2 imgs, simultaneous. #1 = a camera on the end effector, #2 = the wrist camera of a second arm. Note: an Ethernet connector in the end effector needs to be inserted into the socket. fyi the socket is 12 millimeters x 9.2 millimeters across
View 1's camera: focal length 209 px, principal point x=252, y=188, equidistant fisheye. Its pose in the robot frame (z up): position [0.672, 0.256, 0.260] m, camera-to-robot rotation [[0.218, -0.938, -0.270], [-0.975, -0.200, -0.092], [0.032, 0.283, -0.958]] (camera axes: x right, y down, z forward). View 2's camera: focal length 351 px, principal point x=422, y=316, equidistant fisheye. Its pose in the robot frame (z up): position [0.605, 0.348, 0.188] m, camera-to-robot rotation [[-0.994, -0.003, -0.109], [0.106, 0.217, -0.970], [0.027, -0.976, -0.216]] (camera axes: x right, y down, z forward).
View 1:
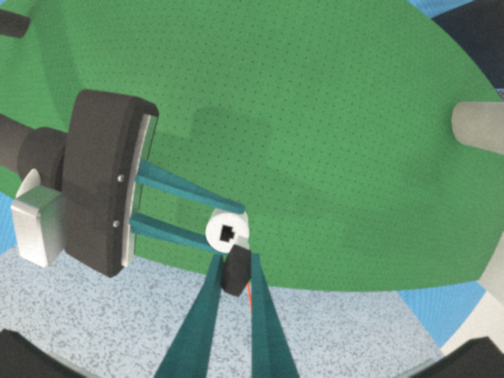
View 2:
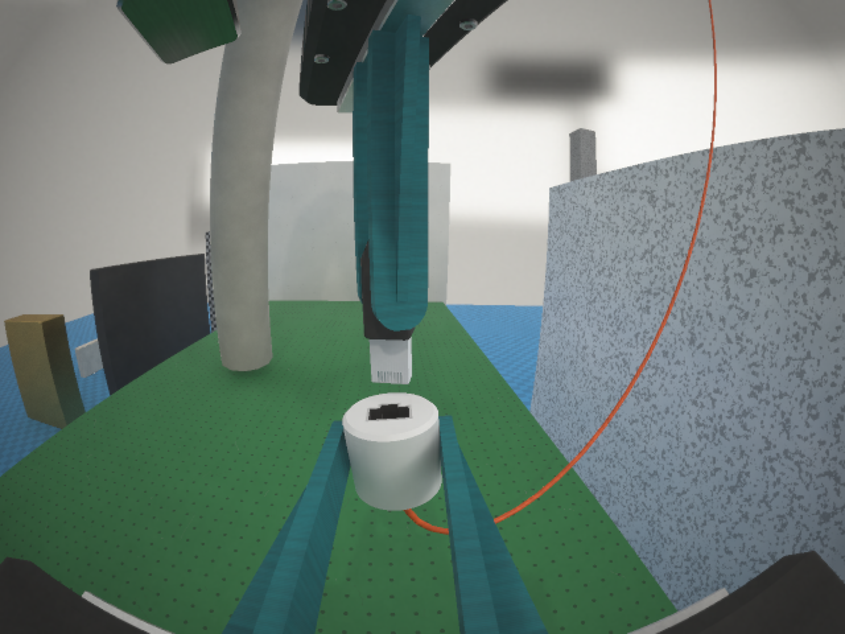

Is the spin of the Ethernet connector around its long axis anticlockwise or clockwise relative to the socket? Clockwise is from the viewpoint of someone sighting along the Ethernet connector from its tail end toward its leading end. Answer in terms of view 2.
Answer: clockwise
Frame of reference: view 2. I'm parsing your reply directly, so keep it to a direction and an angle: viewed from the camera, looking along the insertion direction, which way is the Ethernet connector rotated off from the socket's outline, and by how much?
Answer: clockwise 11°
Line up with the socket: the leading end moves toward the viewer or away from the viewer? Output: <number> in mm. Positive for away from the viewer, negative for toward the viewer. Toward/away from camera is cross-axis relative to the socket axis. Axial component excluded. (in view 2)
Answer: -9.6
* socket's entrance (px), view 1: x=225, y=233
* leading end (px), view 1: x=239, y=243
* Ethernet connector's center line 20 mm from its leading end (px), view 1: x=237, y=260
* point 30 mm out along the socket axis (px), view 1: x=222, y=256
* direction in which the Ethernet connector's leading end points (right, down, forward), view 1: [0.00, -0.24, 0.97]
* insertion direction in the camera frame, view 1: [-0.05, -0.20, 0.98]
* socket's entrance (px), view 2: x=389, y=413
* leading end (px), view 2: x=392, y=379
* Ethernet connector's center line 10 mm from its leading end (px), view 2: x=391, y=349
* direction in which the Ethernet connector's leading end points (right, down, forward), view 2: [0.01, 0.97, 0.26]
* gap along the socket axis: 6.9 mm
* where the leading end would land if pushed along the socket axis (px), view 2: x=394, y=398
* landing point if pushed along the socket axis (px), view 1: x=239, y=239
